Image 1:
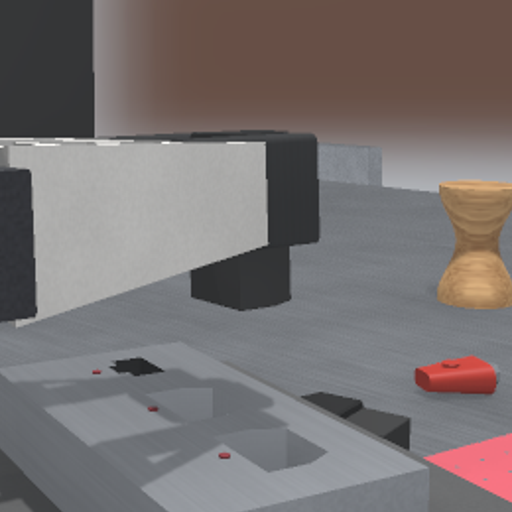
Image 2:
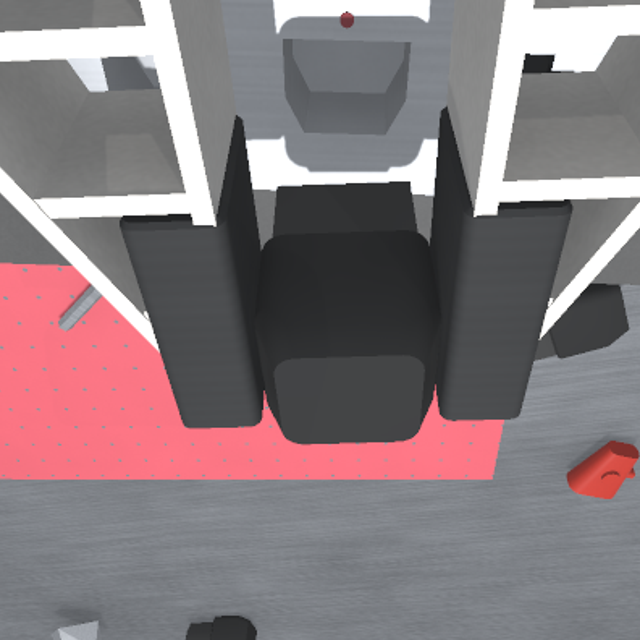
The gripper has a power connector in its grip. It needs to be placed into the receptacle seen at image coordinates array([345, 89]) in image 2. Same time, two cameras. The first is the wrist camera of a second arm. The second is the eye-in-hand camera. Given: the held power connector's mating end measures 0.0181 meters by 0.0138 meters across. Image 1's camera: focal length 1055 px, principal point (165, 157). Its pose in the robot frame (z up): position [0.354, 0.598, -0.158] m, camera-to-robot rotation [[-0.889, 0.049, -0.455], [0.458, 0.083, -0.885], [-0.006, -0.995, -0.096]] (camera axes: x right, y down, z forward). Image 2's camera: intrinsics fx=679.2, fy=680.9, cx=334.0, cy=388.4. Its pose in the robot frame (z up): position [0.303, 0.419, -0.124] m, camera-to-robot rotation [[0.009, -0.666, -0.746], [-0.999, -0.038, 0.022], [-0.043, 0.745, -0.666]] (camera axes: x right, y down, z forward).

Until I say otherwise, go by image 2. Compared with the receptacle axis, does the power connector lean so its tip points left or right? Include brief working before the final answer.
Tip at (344, 225)
30 mm back along its center line: (349, 378)
If it were straight, that would be at (336, 379)
The difference has a component of 13.1 px right
At about 8.74 px/mm, that's 13.1 / 8.74 = 1.5 mm
Its tail end leans asin(1.5 / 30) = 3° that way, so its tip points left
Answer: Left
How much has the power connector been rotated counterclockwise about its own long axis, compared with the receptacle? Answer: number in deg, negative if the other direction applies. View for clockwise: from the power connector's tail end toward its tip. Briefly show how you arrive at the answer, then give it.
Across its tip, its midline runs from (281, 227) to (407, 223)
Matched to the receptacle, that would run from (281, 225) to (407, 225)
So it's rolled about 3° counterclockwise
Answer: 3
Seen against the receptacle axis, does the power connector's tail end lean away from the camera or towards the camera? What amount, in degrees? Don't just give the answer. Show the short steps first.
If it were straight, the power connector would be seen about 35° from end-on
It's seen about 34° from end-on
Its tail end leans 35 - 34 = 1° towards the camera, so its tip points away from the camera
Answer: 1° towards
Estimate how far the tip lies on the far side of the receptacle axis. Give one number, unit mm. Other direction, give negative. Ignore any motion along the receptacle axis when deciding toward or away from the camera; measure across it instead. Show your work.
Image 2: tip at (344, 225), receptacle at (345, 89)
Image 1: tip at (244, 300), receptacle at (198, 401)
Let g be the gap along the axis, d the offset away from image 2's camera, and s the offset to the right in image 2
s ≈ 1.1 mm
In image 2 it looks 17.8 mm out along the axis: 0.42 g + 0.91 d - 0.01 s = 17.8
In image 1 it looks 19.9 mm out along the axis: 0.95 g + 0.14 d + 0.28 s = 19.9
Solving: g = 19.0 mm, d = 10.8 mm
Answer: 10.8
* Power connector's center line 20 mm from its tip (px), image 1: (241, 200)
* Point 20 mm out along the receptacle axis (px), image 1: (197, 302)
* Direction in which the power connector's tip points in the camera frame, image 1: [0.03, 1.00, 0.05]
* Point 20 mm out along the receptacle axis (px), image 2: (340, 158)
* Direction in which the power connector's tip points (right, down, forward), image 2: [-0.01, -0.74, 0.67]
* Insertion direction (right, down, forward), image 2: [0.04, -0.74, 0.67]
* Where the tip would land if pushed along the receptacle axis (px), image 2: (348, 157)
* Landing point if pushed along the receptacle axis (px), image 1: (244, 392)
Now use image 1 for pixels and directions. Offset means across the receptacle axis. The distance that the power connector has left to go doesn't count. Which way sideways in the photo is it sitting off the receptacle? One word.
right
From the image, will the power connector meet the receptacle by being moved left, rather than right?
Yes
